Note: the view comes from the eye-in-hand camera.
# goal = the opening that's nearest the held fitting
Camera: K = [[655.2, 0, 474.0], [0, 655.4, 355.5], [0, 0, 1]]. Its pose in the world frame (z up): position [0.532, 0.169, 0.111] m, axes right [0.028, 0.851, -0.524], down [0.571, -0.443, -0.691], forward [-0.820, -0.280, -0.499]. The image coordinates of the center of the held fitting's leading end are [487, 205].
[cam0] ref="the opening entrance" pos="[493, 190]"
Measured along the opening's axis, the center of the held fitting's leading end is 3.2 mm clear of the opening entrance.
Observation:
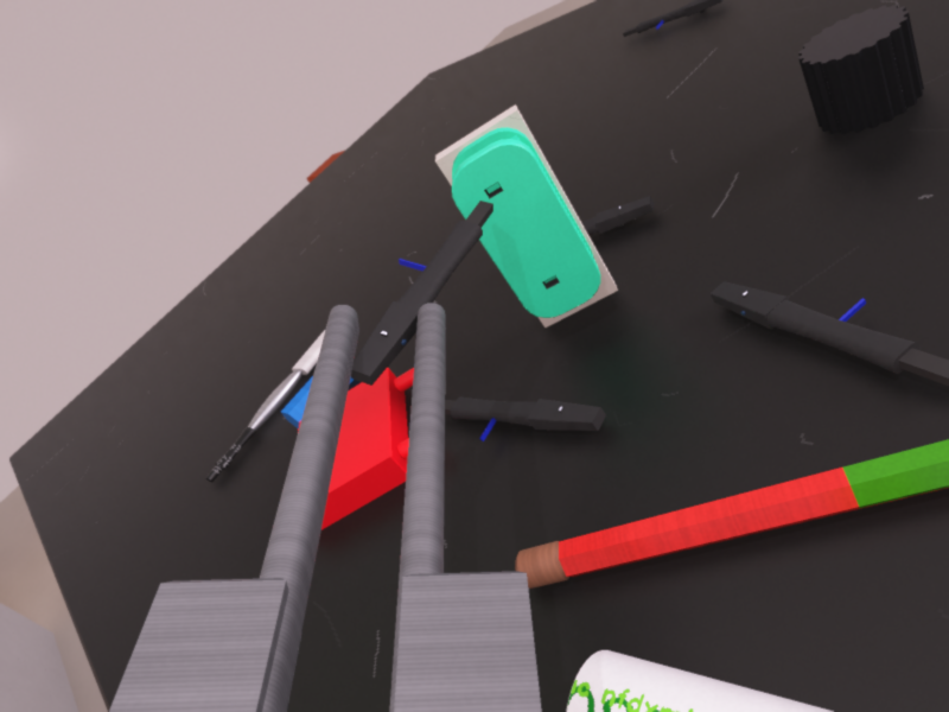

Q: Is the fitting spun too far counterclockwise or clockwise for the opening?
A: Clockwise

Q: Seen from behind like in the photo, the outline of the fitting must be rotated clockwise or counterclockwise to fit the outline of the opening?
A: counterclockwise

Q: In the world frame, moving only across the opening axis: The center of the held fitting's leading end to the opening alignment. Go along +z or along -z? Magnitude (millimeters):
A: +z, 1.4 mm

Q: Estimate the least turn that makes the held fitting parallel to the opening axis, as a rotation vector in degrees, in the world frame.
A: [0, 2, 31]

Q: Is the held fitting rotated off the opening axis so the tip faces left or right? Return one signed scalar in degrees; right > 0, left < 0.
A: +29

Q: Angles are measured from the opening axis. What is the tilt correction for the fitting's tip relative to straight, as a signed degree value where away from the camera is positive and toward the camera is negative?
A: +12°

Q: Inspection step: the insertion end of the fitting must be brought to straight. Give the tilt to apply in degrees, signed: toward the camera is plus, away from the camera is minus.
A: -12°

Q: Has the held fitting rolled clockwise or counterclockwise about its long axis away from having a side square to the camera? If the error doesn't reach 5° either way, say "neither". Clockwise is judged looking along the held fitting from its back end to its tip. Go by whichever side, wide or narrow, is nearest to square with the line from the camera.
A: counterclockwise

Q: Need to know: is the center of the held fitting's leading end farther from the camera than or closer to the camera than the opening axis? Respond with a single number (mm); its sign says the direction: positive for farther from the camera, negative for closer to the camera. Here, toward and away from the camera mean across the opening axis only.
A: +2.5
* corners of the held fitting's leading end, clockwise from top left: [480, 200], [493, 203], [493, 210], [480, 207]
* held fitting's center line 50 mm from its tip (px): [389, 338]
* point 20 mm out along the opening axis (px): [498, 221]
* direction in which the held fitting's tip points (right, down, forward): [0.43, -0.70, 0.57]
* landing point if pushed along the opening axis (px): [486, 200]
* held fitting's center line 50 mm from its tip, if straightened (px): [498, 304]
